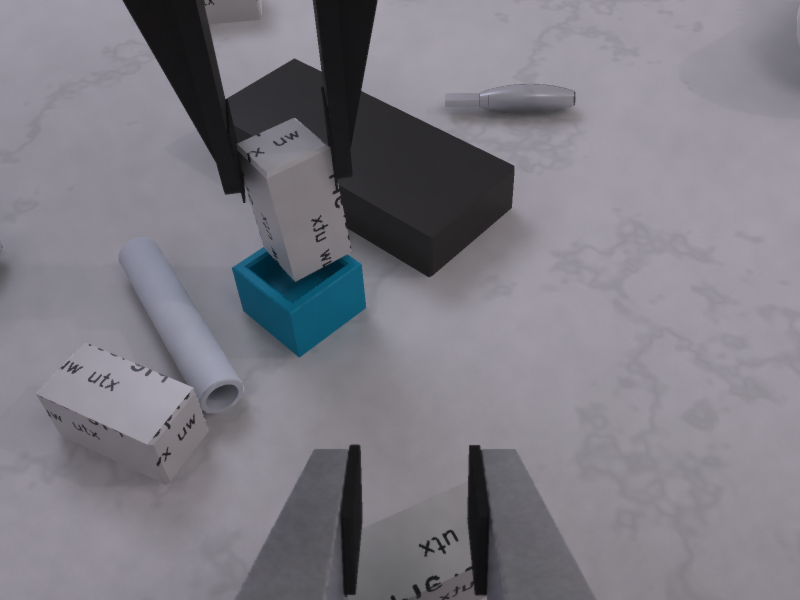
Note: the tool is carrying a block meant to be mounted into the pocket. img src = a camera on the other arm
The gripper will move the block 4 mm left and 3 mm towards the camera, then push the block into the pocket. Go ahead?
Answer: No. Tilt the block's top 3.6 degrees right and 3.0 degrees towards the camera, pivoting on its tip. Turn it 10.5 degrees counterclockwise, as seen from its top. Then make that move, and guide it straight in.
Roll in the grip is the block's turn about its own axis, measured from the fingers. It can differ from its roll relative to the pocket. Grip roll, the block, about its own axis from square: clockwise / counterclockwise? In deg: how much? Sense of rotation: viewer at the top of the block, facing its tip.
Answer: Counterclockwise, 24.5 degrees
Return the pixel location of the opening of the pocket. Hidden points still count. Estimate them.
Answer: (296, 265)
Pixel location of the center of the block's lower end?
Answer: (308, 252)
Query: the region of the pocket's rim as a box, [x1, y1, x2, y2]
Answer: [248, 231, 344, 300]
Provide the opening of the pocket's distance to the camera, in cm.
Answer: 23.9 cm
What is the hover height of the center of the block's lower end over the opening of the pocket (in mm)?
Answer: 1 mm
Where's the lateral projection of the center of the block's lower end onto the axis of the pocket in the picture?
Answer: (295, 262)
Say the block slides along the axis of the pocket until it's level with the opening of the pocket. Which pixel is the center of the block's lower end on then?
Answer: (308, 254)
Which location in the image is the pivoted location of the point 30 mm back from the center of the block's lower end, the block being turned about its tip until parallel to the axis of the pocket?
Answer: (293, 167)
